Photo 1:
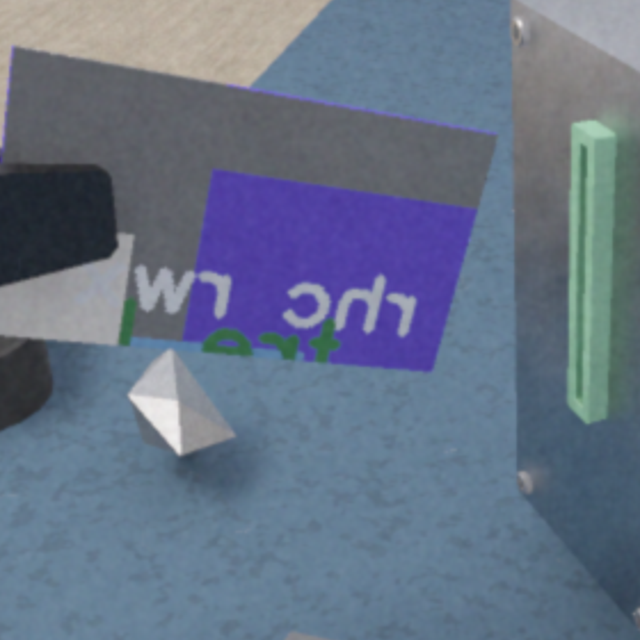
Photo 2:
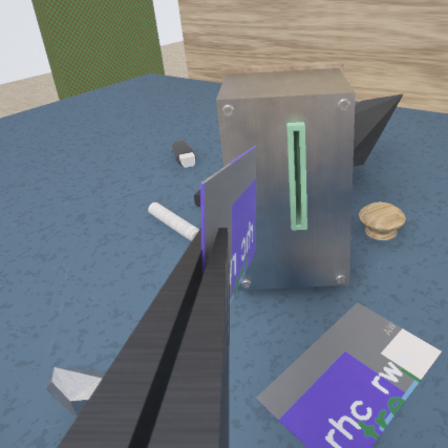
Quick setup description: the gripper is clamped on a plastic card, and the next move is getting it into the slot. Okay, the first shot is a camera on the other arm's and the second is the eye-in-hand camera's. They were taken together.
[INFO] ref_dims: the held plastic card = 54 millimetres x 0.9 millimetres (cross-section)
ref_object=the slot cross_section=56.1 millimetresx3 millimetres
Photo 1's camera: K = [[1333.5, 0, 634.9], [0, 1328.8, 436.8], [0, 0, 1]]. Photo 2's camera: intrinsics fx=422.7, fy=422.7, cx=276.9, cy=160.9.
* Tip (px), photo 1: (463, 258)
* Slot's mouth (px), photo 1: (580, 281)
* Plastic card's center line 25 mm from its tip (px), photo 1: (343, 242)
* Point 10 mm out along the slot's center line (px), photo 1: (534, 292)
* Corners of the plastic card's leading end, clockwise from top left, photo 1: (496, 139), (497, 141), (434, 367), (433, 364)
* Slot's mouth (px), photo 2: (297, 180)
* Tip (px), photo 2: (255, 199)
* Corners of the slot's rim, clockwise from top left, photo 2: (293, 131), (299, 131), (302, 225), (296, 225)
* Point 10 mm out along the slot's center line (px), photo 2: (299, 190)
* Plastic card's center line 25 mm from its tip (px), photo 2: (244, 214)
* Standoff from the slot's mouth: 14.8 mm
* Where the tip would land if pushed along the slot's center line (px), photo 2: (255, 185)
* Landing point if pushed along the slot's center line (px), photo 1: (529, 244)
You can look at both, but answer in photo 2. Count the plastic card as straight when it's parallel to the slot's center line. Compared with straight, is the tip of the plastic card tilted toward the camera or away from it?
The tip is tilted 16° away from the camera.
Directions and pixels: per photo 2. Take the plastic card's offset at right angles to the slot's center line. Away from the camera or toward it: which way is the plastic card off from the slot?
away
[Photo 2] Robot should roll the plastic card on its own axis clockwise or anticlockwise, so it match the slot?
anticlockwise
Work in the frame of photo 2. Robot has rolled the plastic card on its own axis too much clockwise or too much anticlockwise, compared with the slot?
clockwise
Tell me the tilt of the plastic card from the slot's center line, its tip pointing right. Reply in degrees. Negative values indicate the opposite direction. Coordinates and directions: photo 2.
8
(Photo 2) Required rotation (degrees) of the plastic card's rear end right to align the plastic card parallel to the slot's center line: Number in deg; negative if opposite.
8
